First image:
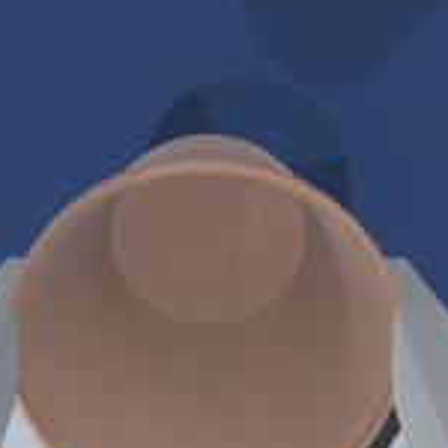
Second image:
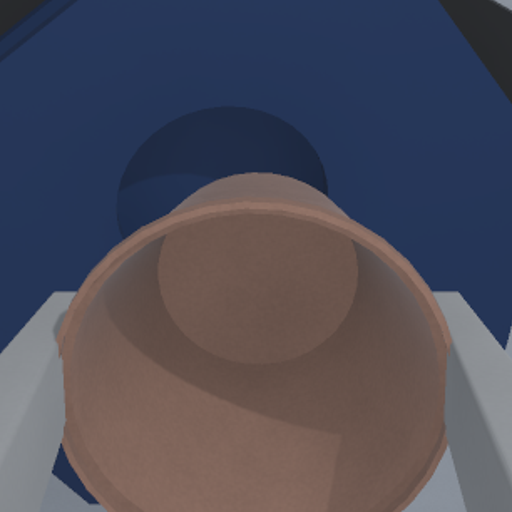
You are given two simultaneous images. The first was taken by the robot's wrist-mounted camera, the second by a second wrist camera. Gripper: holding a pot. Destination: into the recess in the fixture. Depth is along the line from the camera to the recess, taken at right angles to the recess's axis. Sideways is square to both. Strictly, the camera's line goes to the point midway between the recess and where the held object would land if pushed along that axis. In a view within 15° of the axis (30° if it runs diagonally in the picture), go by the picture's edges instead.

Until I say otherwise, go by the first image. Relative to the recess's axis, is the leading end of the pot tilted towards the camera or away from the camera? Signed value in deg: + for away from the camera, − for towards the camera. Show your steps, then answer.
Leading end at [208, 232]
30 mm back along its center line: [205, 310]
If it were straight, that would be at [175, 287]
The difference has a component of 5.0 px away from the camera
At about 5.87 px/mm, that's 5.0 / 5.87 = 0.9 mm
Its tail end leans asin(0.9 / 30) = 2° that way, so its leading end points towards the camera
Answer: -2
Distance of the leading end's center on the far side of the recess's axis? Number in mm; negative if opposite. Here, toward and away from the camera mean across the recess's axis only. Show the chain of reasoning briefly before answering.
The first image: leading end at [208, 232], recess at [245, 180]
The second image: leading end at [258, 272], recess at [224, 205]
Let g be the gap along the axis, d the offset away from the first image's camera, and s the offset to the right in the first image
s ≈ -1.2 mm
In the first image it looks 12.0 mm out along the axis: 0.28 g + 0.96 d + 0.01 s = 12.0
In the second image it looks 13.7 mm out along the axis: 0.48 g - 0.66 d - 0.58 s = 13.7
Solving: g = 31.6 mm, d = 3.3 mm
Answer: 3.3
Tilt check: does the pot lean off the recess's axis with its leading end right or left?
Left
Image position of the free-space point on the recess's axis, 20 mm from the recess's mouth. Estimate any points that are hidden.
[231, 204]
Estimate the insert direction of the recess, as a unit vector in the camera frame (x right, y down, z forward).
[0.16, -0.12, 0.98]
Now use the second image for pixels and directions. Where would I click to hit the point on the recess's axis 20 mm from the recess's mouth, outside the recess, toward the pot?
[236, 252]
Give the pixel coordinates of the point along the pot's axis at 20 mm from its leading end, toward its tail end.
[256, 322]
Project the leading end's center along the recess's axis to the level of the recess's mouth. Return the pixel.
[235, 194]
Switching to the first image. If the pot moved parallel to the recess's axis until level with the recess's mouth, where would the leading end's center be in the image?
[233, 189]
